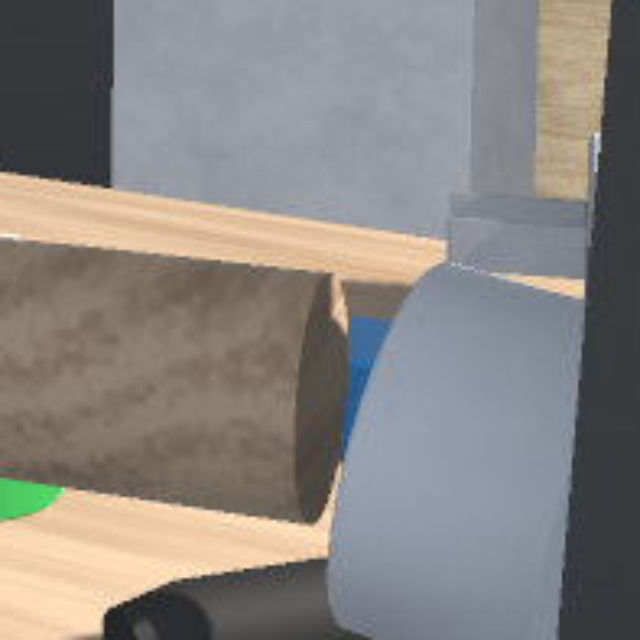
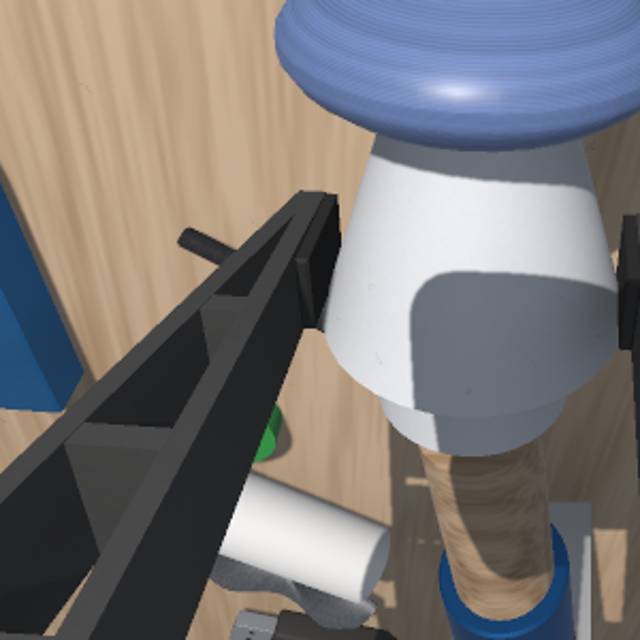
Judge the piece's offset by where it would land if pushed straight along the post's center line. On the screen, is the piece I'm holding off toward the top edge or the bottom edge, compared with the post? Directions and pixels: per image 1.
bottom
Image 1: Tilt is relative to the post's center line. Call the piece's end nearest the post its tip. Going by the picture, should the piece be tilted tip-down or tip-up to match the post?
tip-down
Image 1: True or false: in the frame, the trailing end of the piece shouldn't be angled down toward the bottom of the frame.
True
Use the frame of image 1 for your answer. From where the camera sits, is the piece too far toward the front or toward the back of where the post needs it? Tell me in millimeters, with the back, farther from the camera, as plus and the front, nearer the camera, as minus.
+1.2 mm
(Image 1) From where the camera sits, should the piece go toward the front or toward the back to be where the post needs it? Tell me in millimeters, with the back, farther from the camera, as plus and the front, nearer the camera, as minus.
-1.2 mm
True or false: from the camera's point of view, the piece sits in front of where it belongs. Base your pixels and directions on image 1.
False
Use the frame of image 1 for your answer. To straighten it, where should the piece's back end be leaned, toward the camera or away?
It should be leaned away from the camera.
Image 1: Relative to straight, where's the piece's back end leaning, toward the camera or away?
It's leaning toward the camera.
